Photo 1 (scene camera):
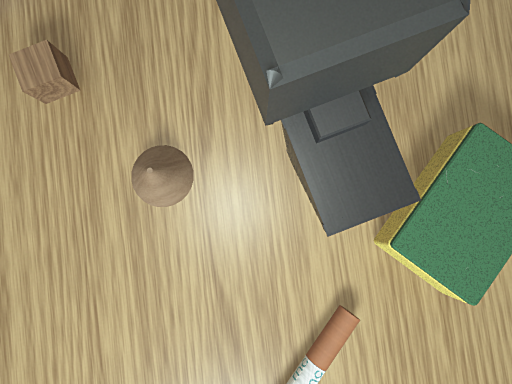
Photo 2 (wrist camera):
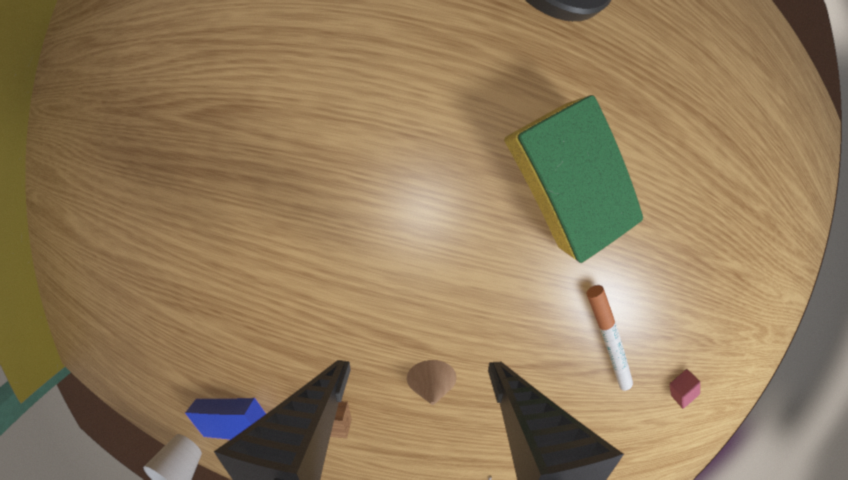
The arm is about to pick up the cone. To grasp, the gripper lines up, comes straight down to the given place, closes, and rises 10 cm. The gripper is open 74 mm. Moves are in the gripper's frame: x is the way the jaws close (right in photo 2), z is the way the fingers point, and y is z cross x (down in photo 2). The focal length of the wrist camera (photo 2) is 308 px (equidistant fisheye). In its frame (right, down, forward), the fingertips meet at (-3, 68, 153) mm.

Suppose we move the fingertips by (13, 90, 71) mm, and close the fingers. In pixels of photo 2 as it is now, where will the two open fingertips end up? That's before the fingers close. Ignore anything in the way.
(391, 395) and (475, 394)

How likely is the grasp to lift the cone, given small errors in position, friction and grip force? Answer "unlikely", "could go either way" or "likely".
unlikely
